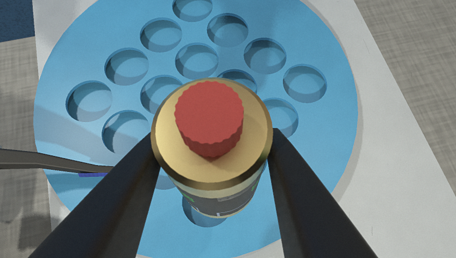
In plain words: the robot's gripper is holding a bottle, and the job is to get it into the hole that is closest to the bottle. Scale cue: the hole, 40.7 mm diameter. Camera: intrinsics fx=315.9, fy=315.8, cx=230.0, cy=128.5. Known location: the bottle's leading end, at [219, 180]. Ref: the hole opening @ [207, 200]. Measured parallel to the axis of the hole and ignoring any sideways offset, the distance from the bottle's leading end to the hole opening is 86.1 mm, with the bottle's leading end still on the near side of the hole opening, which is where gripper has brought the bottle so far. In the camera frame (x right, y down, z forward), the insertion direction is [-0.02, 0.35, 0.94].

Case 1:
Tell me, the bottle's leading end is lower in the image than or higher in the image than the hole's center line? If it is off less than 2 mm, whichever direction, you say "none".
none
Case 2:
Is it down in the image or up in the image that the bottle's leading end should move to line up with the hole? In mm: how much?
up, 1.0 mm
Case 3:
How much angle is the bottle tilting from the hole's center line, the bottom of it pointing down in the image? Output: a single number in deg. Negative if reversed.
2
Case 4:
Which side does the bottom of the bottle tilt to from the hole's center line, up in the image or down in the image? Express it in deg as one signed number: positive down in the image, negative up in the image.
2
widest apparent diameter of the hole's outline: 52 px
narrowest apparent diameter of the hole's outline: 51 px
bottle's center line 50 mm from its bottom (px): [215, 151]
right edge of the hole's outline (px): [233, 200]
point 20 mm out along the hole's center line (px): [206, 196]
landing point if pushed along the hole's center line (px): [220, 201]
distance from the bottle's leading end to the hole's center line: 10.2 mm
